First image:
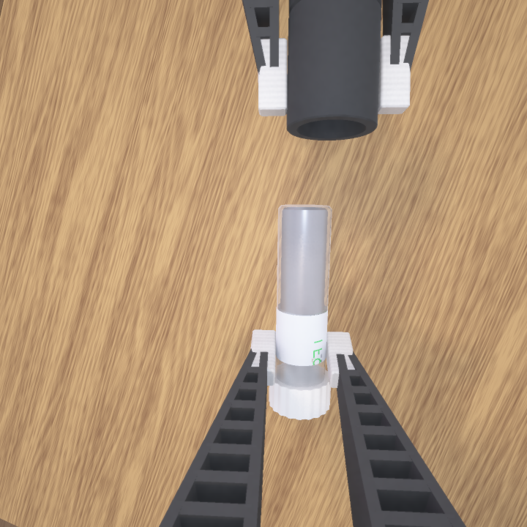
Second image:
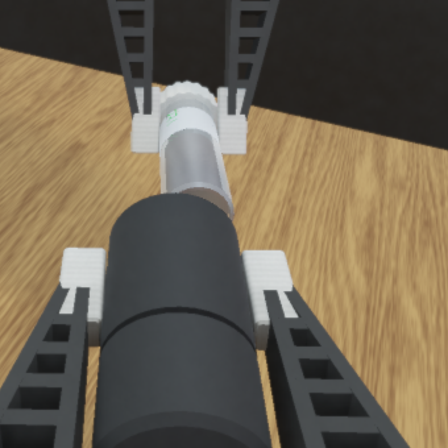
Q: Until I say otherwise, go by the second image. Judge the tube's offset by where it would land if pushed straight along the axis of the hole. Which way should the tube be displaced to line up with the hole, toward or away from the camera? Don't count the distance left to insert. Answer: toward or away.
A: toward
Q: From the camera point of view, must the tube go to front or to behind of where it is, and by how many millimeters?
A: To front, 9 mm
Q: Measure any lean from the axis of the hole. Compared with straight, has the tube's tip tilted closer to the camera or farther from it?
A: Closer to the camera.
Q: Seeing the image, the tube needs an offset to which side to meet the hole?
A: The left
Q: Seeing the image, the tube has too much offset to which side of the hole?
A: The right
